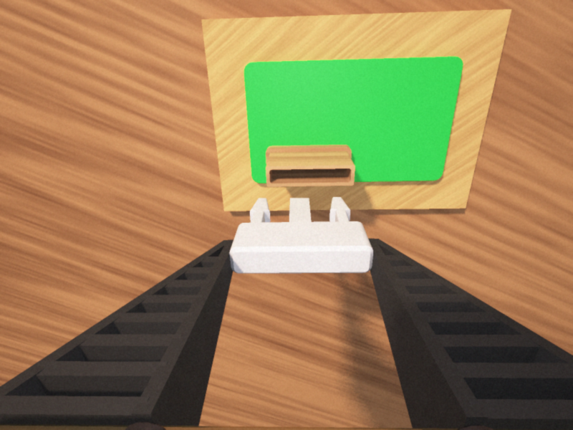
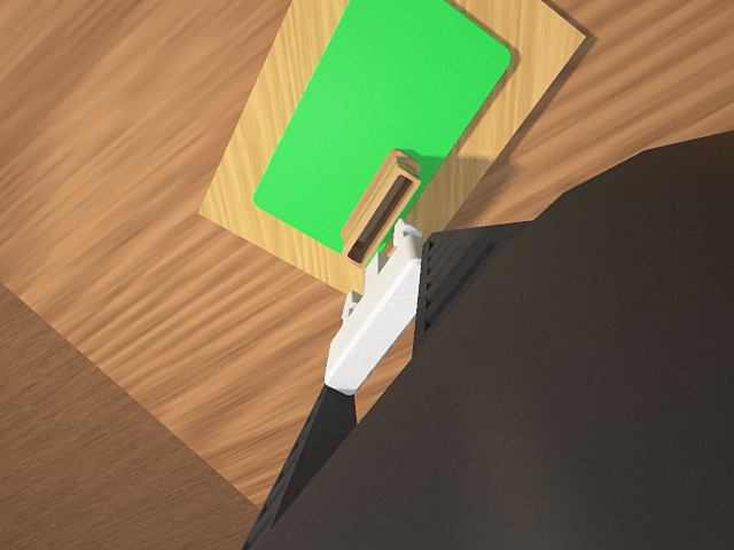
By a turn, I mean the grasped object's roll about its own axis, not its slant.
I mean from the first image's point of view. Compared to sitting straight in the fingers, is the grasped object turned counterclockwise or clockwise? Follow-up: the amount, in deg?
0°

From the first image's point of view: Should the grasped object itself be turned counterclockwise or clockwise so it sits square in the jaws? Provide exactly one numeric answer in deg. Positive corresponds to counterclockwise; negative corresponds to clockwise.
0

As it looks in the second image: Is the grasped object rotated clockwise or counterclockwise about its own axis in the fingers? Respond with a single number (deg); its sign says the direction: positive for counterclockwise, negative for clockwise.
0
